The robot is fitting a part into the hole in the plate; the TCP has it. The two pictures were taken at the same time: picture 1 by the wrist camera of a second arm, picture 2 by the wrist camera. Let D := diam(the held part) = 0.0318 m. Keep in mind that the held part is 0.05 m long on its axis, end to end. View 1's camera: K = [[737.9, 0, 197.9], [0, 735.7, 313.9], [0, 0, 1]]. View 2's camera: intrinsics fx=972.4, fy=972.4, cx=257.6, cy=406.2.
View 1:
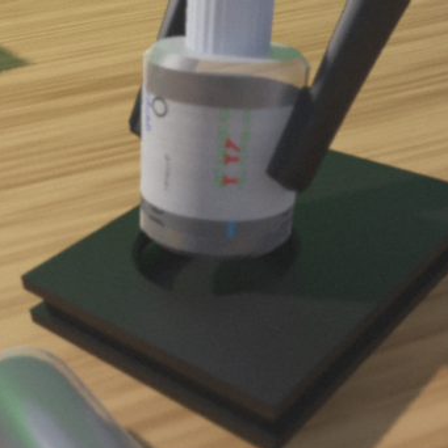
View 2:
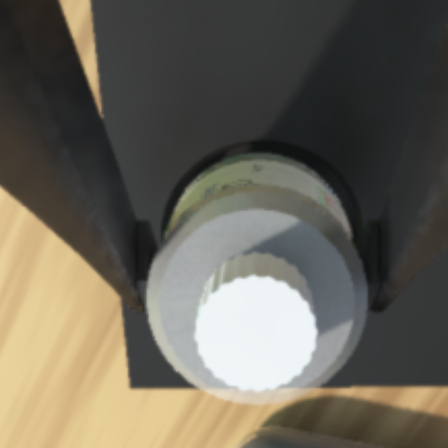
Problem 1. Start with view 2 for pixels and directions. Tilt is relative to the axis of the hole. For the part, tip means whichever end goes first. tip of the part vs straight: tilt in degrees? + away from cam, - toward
+11°
